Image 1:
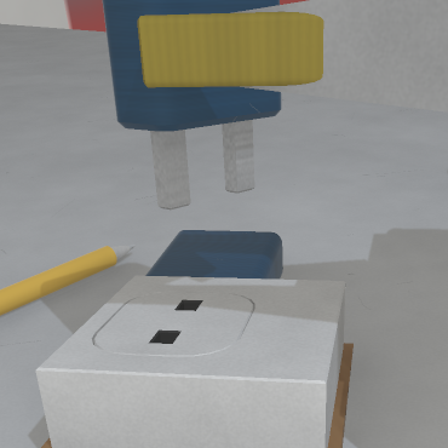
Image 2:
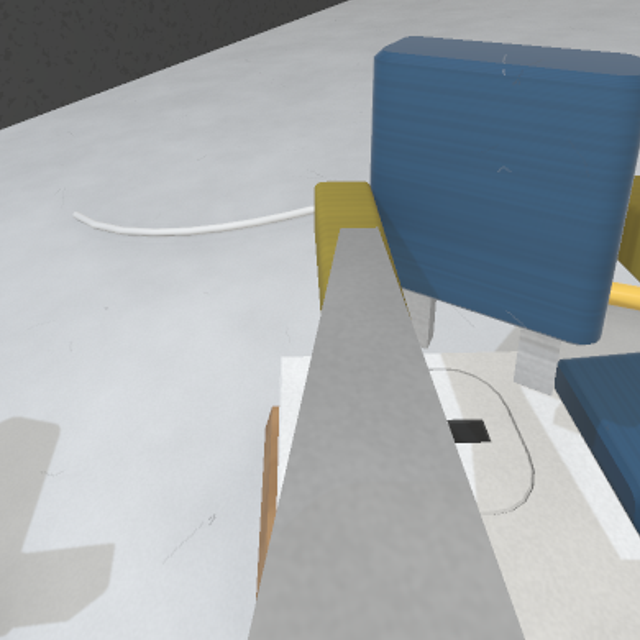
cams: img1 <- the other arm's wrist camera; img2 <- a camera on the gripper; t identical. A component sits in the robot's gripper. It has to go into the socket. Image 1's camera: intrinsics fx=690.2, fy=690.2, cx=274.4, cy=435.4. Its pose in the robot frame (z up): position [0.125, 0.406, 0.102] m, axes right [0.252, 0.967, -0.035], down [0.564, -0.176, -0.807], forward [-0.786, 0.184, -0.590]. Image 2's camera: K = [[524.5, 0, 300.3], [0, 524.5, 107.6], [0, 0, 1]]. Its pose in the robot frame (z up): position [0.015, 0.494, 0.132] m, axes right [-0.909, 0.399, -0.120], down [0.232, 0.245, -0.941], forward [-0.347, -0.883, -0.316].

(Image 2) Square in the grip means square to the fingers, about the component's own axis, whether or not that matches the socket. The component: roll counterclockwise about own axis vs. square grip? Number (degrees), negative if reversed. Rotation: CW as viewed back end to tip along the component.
-31
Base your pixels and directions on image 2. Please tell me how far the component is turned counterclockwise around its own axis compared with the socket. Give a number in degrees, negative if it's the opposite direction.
-31
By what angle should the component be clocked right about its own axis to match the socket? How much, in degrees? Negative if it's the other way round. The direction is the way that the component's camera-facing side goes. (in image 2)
31
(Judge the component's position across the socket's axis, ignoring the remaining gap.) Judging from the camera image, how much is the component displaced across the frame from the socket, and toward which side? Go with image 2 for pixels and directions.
8.7 mm toward the right
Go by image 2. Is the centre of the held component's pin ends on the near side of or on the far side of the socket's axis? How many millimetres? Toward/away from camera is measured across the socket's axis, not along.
5.9 mm to the near side
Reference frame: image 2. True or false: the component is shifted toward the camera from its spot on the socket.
True
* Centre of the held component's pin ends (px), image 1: (208, 198)
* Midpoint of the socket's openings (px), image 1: (177, 320)
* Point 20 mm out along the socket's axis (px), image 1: (170, 239)
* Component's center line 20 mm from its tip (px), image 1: (202, 104)
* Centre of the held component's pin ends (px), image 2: (470, 359)
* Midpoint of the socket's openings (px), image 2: (419, 432)
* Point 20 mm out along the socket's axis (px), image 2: (424, 360)
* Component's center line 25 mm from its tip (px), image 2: (483, 245)
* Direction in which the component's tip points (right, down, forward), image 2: [0.02, 0.95, 0.32]
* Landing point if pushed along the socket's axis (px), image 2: (458, 468)
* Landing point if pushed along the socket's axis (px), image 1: (216, 312)
